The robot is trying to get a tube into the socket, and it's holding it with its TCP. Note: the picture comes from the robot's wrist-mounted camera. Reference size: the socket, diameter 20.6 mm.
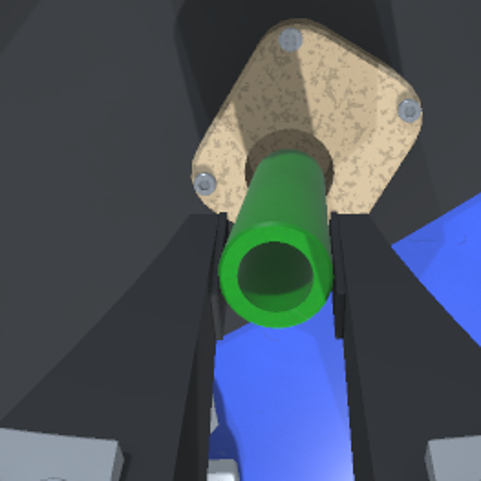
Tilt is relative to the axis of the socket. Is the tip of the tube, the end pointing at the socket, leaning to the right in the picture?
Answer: Yes

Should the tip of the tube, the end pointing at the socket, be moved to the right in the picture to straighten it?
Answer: No

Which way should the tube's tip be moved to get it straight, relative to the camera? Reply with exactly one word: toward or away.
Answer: toward

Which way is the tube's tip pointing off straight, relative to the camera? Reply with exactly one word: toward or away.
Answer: away

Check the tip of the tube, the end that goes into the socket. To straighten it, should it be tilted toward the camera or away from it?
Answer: Toward the camera

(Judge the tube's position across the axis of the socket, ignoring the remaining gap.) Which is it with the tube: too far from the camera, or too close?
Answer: Too far from the camera, 2.2 mm.

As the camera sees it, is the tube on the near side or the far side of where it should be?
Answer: the far side

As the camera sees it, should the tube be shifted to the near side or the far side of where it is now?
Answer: the near side
